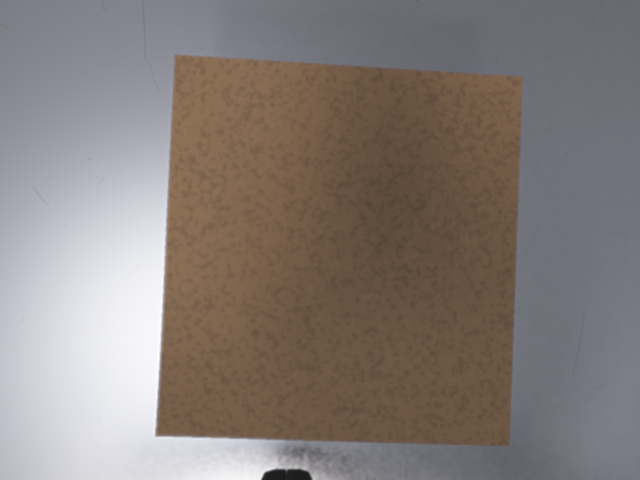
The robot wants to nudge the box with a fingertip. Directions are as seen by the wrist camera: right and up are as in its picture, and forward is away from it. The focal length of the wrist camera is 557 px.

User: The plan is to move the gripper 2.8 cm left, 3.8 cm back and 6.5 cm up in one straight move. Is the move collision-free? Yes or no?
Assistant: No

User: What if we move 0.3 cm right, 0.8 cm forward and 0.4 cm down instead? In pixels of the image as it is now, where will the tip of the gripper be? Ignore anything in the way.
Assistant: [297, 479]

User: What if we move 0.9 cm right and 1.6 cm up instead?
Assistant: [323, 412]
